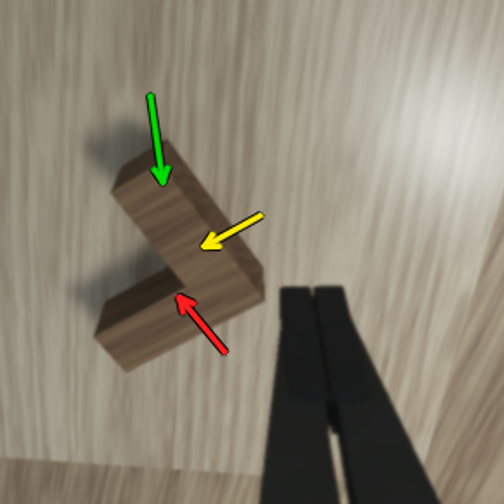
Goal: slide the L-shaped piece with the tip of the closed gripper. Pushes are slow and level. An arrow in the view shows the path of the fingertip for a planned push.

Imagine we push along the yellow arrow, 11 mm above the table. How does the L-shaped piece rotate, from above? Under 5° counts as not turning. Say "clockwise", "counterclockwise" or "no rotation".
no rotation
